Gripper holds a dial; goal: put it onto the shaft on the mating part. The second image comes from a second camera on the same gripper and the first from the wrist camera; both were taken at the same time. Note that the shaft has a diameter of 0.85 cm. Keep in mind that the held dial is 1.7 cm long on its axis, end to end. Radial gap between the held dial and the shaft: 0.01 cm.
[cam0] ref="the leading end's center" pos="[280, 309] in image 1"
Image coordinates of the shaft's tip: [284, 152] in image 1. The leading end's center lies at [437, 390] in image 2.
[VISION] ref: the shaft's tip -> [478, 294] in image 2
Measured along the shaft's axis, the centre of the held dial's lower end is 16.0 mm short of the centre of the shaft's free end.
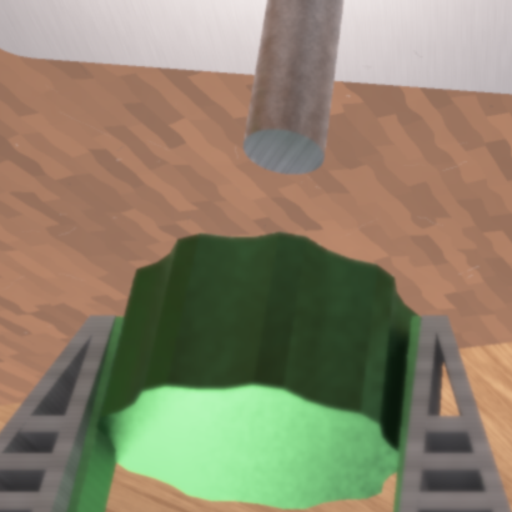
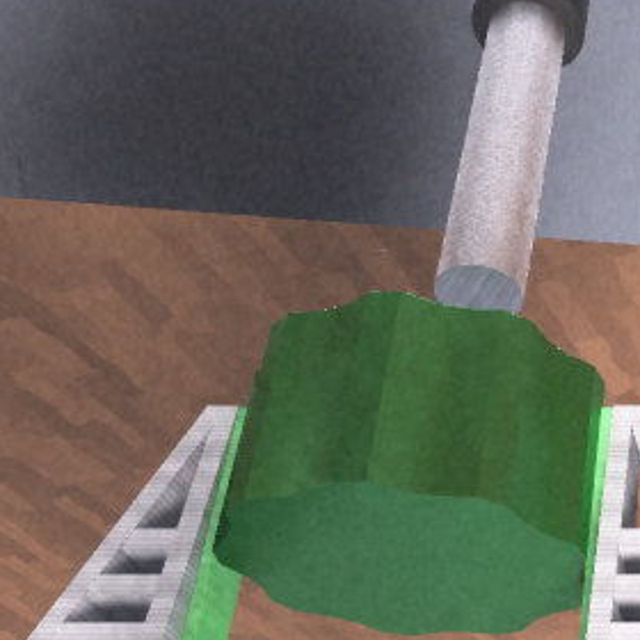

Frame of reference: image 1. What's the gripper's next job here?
Tilt the dial's rear end 5° away from the viewer, pivoting on its leading end. Shift the dial 1.9 mm to the left and 5.4 mm toward the viewer. Then push it straight on.
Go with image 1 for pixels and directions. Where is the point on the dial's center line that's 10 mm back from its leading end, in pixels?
[266, 392]
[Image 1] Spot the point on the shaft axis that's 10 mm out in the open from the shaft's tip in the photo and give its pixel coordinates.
[272, 233]
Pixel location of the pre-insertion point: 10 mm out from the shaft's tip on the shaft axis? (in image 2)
[463, 376]
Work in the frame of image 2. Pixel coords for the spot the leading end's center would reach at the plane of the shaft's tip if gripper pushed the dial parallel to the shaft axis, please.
[465, 253]
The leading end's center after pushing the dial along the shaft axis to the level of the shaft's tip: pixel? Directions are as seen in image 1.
[297, 181]
